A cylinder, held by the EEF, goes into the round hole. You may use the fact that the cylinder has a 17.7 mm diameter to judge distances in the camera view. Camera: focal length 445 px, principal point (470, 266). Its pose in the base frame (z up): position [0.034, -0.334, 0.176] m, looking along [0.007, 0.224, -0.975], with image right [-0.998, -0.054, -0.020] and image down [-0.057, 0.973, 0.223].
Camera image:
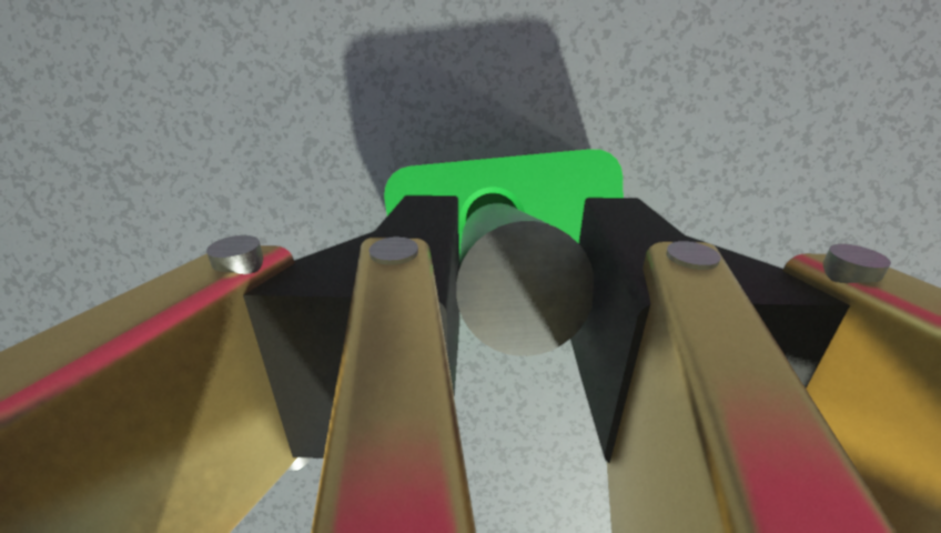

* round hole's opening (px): (492, 220)
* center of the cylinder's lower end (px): (497, 239)
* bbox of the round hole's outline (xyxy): [465, 192, 520, 247]
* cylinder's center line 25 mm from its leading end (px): (505, 255)
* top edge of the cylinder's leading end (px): (497, 203)
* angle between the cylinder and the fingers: 20°
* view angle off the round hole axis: 7°
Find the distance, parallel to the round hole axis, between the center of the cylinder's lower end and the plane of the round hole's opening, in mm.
Hard to tell from nearly end-on: probably 26 to 41 mm. A side view would settle it.
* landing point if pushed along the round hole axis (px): (492, 220)
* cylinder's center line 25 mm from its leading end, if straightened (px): (502, 261)
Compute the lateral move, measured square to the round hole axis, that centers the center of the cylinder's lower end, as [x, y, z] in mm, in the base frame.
[0.0, 0.0, 0.0]
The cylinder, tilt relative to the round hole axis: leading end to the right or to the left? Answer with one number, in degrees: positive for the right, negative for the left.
-2
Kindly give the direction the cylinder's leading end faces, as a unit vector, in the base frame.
[0.03, 0.05, -1.00]
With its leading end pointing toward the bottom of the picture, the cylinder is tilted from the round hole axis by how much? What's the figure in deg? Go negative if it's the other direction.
3
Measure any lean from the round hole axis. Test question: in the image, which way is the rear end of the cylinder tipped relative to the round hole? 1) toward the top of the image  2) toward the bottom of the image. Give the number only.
1
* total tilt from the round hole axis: 3°
